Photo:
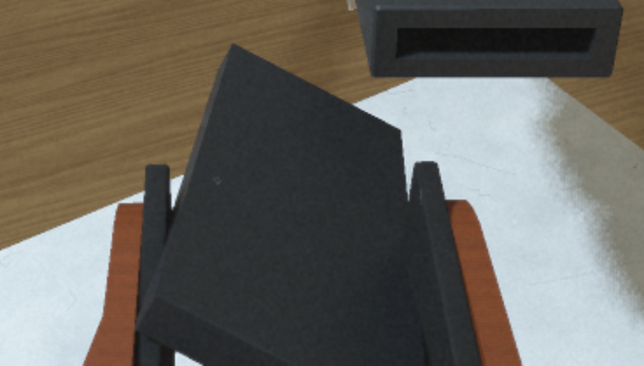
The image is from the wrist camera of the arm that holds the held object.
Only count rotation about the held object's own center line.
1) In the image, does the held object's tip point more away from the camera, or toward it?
Away
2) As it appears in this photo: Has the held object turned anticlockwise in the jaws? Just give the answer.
No
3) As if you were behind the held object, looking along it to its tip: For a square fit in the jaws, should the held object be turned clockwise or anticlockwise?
Anticlockwise
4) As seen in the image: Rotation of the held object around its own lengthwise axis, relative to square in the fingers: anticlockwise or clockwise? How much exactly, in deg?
Clockwise, 27°
